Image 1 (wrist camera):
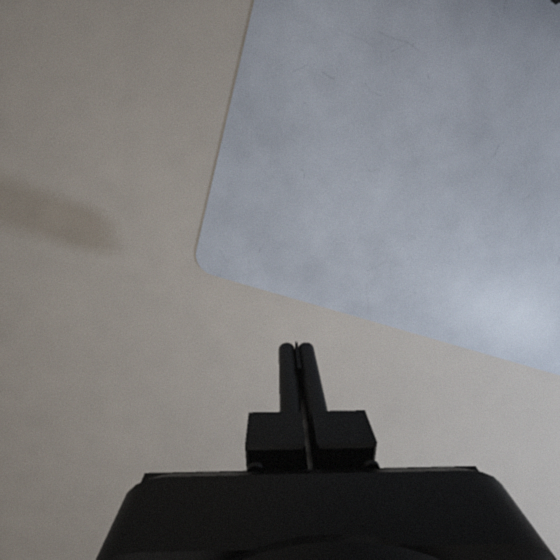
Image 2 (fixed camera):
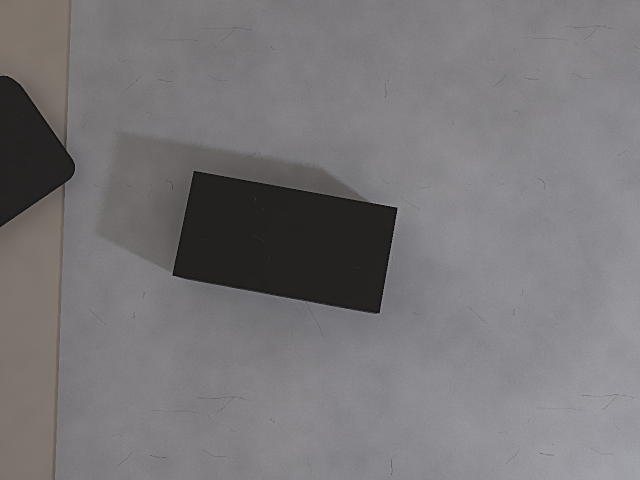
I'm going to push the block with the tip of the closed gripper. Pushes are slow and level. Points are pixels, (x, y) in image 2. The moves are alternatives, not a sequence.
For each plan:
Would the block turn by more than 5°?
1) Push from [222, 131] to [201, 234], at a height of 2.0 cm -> Yes.
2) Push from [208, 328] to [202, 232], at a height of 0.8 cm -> Yes.
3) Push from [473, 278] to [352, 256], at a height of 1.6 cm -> No.
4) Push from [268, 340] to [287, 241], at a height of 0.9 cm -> No.
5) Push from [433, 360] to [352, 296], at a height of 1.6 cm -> No.
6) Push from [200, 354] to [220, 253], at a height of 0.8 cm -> Yes.
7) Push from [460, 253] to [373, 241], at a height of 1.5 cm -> No.
